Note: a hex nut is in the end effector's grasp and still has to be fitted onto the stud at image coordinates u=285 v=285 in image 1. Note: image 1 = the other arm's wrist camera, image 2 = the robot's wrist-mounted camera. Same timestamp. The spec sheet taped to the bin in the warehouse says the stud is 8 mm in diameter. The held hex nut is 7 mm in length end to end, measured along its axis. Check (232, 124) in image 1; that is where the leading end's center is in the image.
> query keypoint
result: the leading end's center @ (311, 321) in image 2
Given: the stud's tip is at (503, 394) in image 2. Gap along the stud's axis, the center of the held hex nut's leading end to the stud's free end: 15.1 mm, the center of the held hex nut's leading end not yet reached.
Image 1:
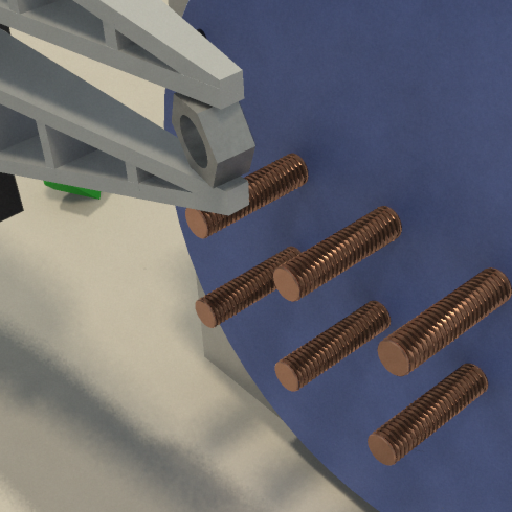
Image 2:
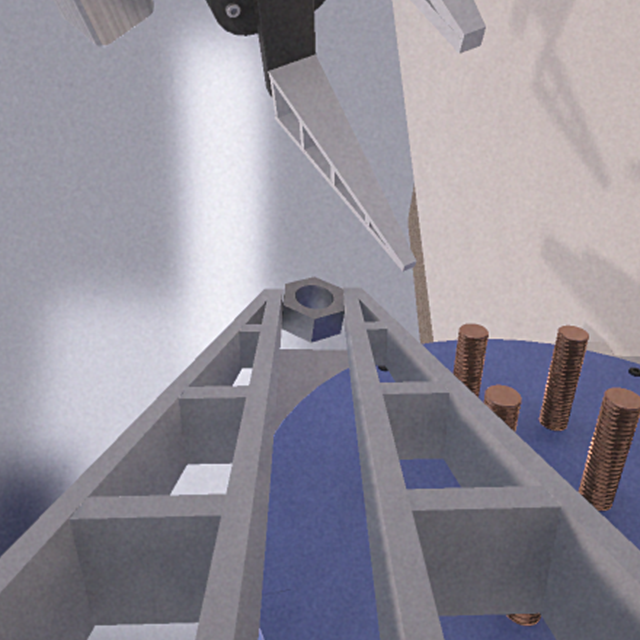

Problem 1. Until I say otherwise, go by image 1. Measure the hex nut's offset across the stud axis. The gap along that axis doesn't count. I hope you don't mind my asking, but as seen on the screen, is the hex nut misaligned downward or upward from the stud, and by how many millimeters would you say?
Upward, 28.2 mm
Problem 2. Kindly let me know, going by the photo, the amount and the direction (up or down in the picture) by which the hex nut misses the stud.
Up, 28.2 mm
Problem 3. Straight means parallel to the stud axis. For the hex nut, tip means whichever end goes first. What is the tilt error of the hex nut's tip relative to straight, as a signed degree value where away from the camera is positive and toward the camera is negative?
-12°
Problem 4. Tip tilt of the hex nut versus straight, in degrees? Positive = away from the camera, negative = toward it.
-12°
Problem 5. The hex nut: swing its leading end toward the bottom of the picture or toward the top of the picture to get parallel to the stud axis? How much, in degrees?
Up, 3°
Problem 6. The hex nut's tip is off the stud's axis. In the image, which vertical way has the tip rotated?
Down
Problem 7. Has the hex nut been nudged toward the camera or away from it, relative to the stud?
Toward it
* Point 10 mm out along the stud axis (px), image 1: (247, 307)
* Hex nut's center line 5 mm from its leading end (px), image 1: (204, 137)
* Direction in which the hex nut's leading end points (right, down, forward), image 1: [0.85, -0.47, 0.25]
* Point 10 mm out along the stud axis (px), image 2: (510, 356)
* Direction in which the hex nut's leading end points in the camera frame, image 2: [-0.12, 0.81, 0.57]
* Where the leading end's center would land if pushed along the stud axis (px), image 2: (310, 378)
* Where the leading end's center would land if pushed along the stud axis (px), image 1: (304, 90)
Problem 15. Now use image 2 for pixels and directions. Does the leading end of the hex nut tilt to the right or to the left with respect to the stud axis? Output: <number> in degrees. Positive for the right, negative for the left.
-8
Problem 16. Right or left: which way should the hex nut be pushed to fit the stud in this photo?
It should be pushed to the right.
